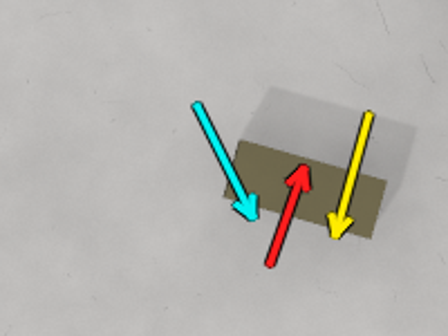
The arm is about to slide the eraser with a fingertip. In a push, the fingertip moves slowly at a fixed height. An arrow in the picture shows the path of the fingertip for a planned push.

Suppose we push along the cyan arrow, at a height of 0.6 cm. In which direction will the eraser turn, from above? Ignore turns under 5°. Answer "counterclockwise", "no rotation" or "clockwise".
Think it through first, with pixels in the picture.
The push goes from (196, 105) to (252, 216).
In the picture, it goes mostly down.
The center of mass is at (304, 189).
The push's line passes left of the center of mass.
Pushing down, left of the center of mass, turns it counterclockwise.
Answer: counterclockwise
